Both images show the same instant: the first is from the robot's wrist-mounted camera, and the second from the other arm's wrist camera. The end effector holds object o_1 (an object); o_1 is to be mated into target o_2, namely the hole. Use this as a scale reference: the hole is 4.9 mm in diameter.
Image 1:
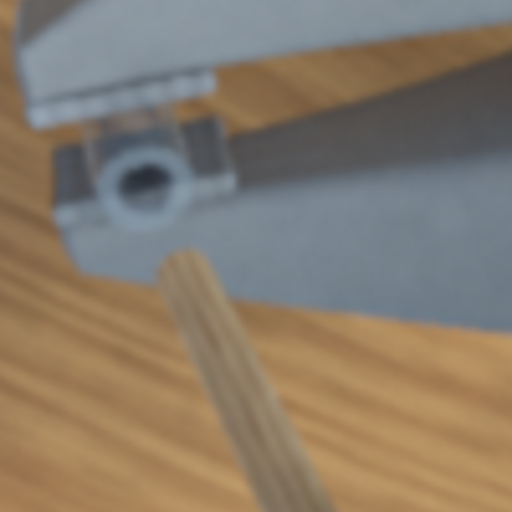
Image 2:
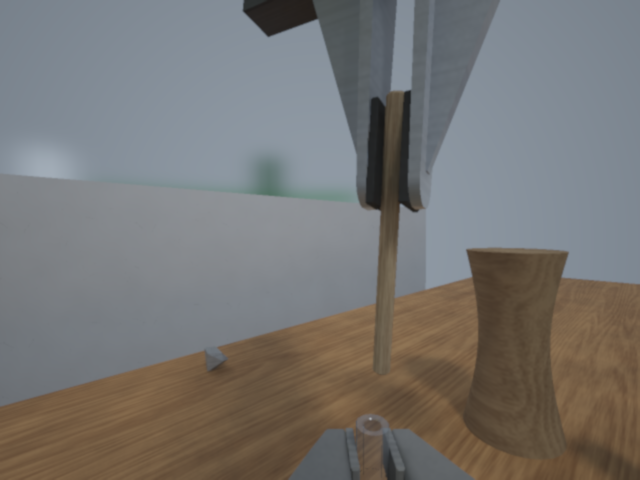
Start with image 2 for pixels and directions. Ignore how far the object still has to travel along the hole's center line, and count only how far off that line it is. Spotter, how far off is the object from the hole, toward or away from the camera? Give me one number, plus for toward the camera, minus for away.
+1 mm
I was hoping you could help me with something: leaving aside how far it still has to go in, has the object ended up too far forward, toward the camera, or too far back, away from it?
forward
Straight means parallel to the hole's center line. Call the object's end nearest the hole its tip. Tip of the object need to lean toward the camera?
Yes
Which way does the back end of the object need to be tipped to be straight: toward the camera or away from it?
The back end needs to be tipped away from the camera.
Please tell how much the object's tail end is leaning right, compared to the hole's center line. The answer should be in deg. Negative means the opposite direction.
3
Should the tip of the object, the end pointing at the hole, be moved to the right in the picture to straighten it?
Yes
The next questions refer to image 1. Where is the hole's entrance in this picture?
(145,189)
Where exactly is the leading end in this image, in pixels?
(181,268)
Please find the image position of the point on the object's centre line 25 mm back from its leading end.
(274,461)
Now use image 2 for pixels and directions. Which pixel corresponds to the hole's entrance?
(372,424)
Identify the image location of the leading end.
(381,371)
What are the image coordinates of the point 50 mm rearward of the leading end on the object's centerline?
(392,176)
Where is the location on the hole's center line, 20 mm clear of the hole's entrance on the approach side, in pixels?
(372,351)
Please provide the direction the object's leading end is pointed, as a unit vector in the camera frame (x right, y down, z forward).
[-0.02, 0.98, 0.17]
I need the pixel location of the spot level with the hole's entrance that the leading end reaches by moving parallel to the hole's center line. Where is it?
(380,426)
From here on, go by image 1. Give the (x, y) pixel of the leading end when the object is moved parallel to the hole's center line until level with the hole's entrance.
(153,167)
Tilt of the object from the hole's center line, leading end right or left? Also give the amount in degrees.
left, 6 degrees
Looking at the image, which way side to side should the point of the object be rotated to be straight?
Right
